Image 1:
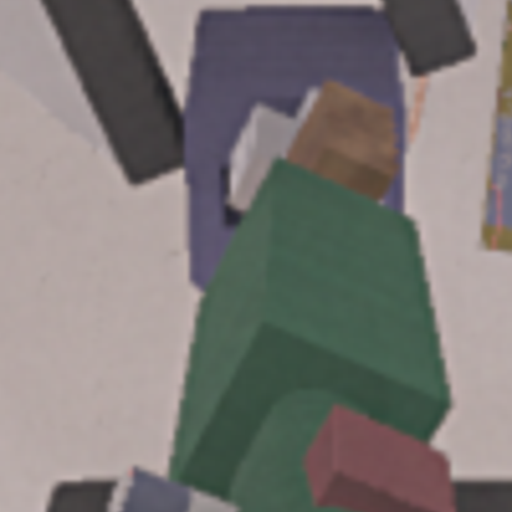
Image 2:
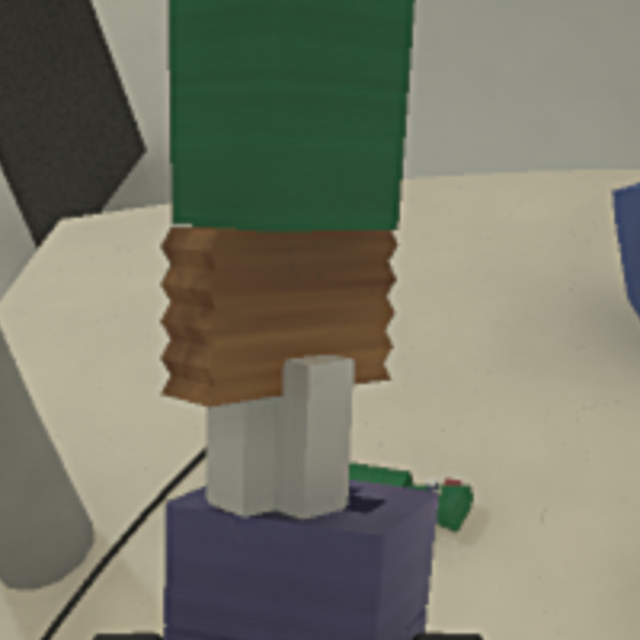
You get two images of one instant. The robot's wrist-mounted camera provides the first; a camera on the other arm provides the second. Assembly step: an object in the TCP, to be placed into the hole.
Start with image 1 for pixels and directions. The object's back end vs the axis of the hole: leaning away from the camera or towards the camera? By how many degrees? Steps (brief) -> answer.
Tip at (306, 153)
50 mm back along its center line: (304, 423)
If it were straight, that would be at (308, 474)
The difference has a component of 49.6 px towards the camera
At about 12.15 px/mm, that's 49.6 / 12.15 = 4.1 mm
Its back end leans asin(4.1 / 50) = 5° that way, so its tip points away from the camera
So: towards, 5 degrees
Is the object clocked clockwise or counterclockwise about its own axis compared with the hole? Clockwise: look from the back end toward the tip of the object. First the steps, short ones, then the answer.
Across its tip, its midline runs from (249, 127) to (363, 179)
Matched to the hole, that would run from (242, 153) to (370, 153)
So it's rolled about 26° clockwise
So: clockwise
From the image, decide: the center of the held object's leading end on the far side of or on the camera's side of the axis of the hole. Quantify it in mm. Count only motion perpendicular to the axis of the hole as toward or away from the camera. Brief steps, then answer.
Image 1: tip at (306, 153), hole at (295, 197)
Image 2: tip at (278, 498), hole at (308, 497)
Let g be the gap along the axis, d the offset away from image 1's camera, and s the offset to the right in image 1
s ≈ 1.1 mm
In image 1 it looks -4.0 mm out along the axis: 0.46 g + 0.89 d - 0.01 s = -4.0
In image 2 it looks -0.3 mm out along the axis: 0.98 g + 0.2 d + 0.07 s = -0.3
Solving: g = 0.6 mm, d = -4.8 mm
So: camera's side, 4.8 mm
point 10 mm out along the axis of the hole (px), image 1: (294, 248)
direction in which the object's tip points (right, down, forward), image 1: [0.00, -0.59, 0.81]
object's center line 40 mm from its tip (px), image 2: (290, 37)
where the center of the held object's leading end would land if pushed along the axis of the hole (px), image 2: (277, 505)
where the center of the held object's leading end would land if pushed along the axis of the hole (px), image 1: (306, 150)
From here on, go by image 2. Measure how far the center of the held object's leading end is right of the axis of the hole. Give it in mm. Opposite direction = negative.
-2.7
